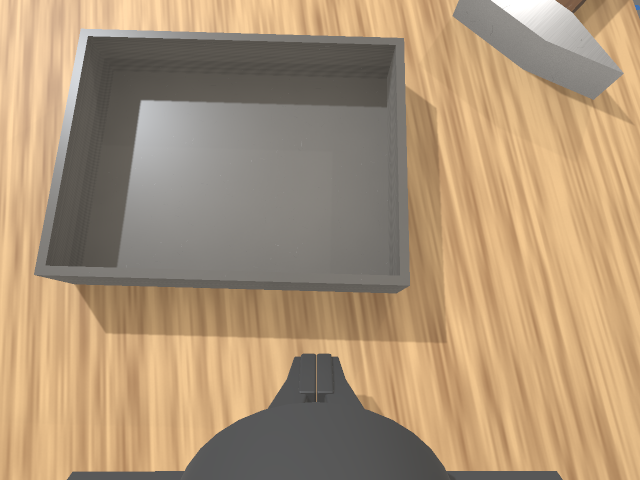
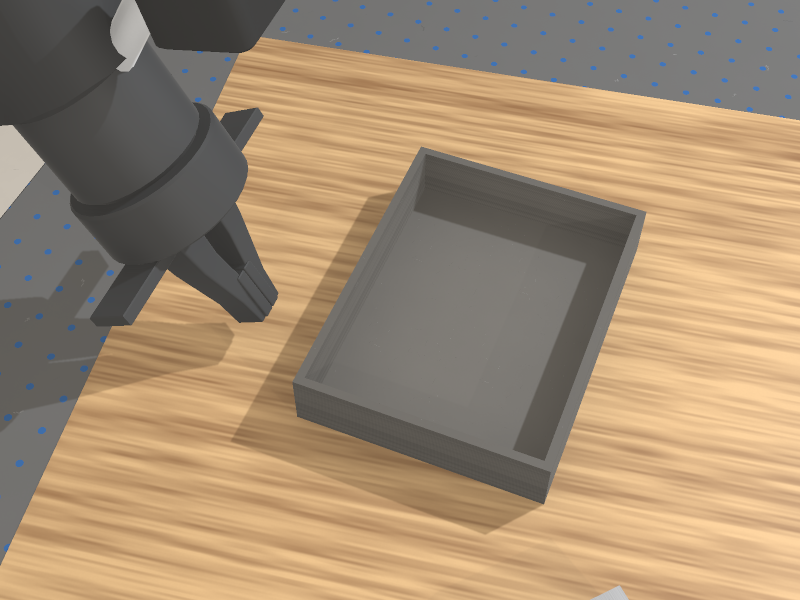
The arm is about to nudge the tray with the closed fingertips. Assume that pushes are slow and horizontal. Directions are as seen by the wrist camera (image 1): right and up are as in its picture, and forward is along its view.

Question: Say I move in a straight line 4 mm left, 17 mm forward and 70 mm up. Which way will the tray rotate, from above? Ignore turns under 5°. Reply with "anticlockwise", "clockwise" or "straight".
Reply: anticlockwise

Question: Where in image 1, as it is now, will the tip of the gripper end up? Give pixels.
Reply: (308, 206)

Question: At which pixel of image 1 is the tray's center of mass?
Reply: (241, 166)
